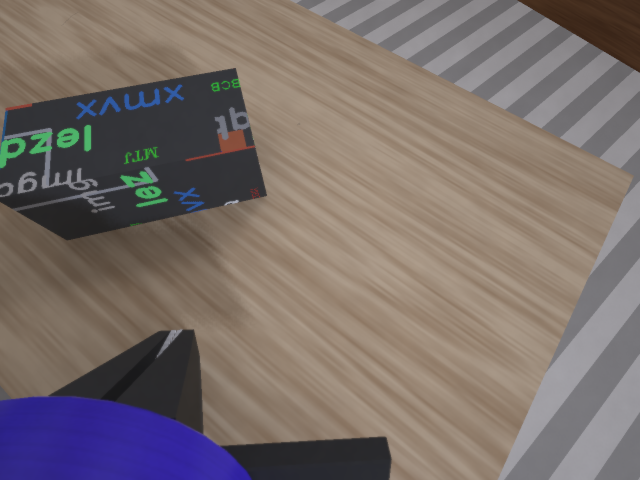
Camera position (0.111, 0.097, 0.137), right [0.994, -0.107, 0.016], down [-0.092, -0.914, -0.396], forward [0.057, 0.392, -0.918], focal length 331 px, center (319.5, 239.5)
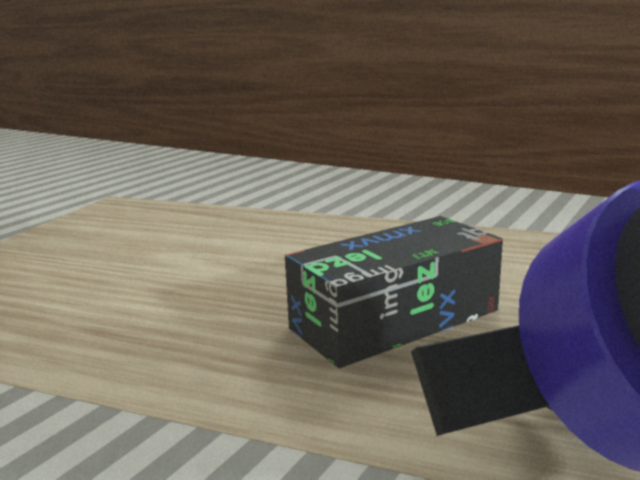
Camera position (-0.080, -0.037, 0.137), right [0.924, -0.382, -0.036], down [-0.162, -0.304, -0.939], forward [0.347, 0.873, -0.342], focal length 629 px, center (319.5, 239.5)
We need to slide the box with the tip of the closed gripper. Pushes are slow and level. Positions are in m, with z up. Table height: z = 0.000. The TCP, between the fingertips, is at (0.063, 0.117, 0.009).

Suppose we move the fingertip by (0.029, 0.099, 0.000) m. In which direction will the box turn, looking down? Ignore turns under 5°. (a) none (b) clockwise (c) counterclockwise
c

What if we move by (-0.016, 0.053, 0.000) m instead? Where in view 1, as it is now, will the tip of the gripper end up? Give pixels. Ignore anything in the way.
(151, 217)
